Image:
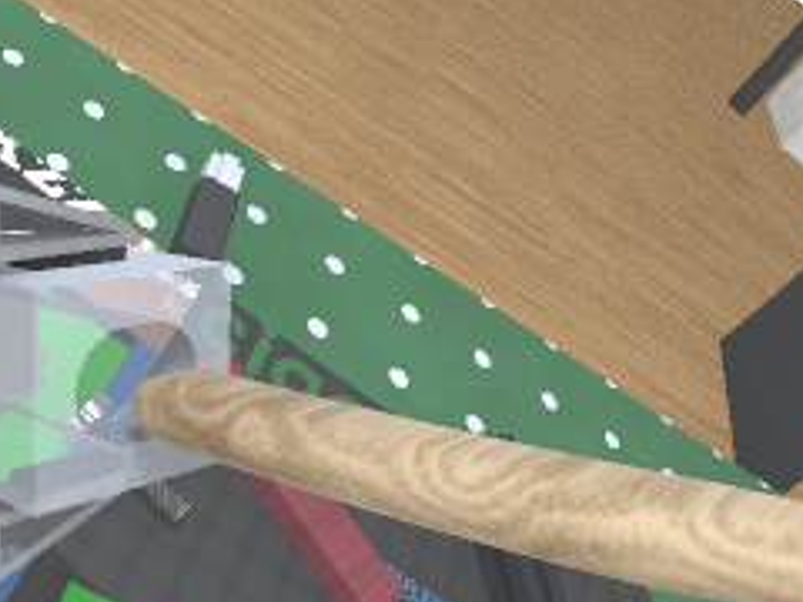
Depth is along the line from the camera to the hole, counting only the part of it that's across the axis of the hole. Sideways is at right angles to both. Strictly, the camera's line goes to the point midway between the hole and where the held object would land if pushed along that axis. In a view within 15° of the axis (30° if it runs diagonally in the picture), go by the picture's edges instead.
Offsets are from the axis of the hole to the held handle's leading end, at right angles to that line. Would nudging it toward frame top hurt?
No
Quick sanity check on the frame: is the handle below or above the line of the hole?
Below
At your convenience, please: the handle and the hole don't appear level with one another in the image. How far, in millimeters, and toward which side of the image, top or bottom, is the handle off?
Toward the bottom, 1 mm
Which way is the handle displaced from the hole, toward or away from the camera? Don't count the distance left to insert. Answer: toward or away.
away
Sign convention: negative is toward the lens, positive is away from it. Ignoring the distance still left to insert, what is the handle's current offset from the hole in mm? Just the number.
2
